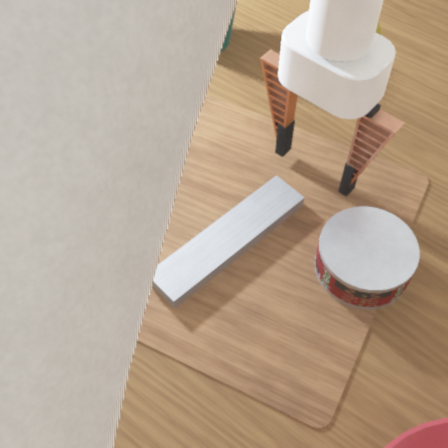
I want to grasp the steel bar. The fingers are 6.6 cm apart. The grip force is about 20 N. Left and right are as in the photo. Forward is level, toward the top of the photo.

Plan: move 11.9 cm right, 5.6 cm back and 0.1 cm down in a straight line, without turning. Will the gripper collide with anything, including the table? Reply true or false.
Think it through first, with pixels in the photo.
Path of the gripper's tip: [314, 169] to [446, 216]
Height above the table: 1.0 cm to 1.0 cm
Nothing is in the way.
Answer: false
